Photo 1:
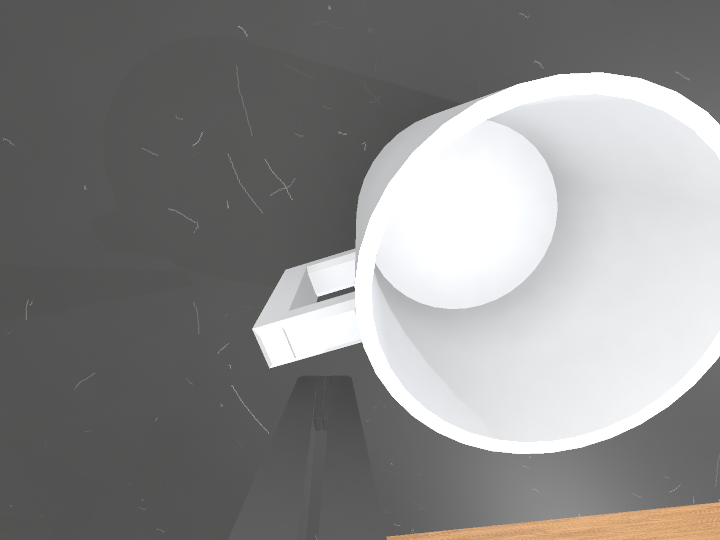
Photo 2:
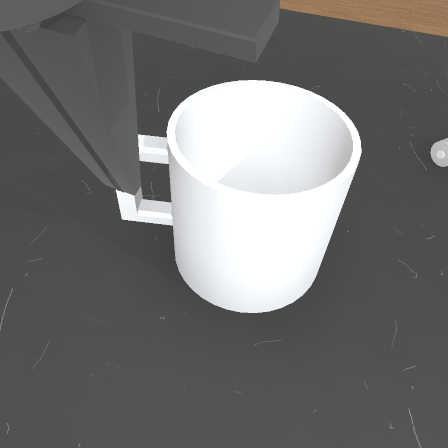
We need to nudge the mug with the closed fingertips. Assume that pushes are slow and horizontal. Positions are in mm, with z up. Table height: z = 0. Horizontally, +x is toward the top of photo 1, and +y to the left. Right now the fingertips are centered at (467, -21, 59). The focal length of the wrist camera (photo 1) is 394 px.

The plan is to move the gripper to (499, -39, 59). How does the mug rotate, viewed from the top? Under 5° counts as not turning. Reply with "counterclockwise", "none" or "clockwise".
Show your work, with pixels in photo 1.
The push goes from (325, 380) to (391, 275).
In photo 1, it goes mostly up.
The center of mass is at (466, 244). Projected to the push's height, it's at (490, 267).
The push's line passes left of the center of mass.
Pushing up, left of the center of mass, turns it clockwise.
Answer: clockwise

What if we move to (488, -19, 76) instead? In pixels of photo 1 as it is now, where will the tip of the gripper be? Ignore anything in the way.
(309, 345)

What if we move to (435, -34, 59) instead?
(370, 467)

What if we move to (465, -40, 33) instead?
(385, 344)
